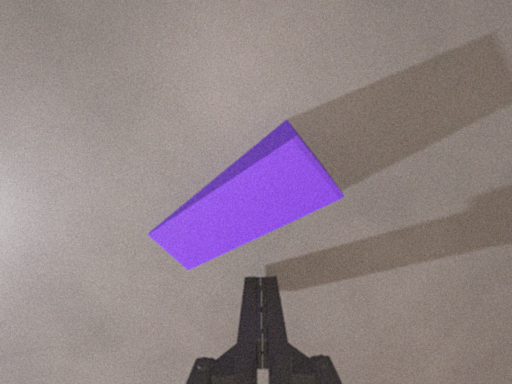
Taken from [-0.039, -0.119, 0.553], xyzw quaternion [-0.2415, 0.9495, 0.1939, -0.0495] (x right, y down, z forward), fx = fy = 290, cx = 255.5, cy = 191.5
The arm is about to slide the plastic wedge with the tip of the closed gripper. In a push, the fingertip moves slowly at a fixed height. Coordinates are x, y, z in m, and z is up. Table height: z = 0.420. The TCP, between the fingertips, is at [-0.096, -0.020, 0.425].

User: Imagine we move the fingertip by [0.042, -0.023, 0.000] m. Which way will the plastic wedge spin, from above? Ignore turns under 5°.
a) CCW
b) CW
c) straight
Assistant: b

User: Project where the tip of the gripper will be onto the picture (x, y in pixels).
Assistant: [211, 227]

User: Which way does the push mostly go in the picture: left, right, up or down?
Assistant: up

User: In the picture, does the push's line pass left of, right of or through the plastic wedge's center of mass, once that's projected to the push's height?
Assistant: Left of it

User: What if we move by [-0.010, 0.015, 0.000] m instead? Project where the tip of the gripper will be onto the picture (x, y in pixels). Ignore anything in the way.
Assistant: [264, 313]

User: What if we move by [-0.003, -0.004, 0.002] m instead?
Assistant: [269, 288]

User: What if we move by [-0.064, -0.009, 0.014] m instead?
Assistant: [372, 341]
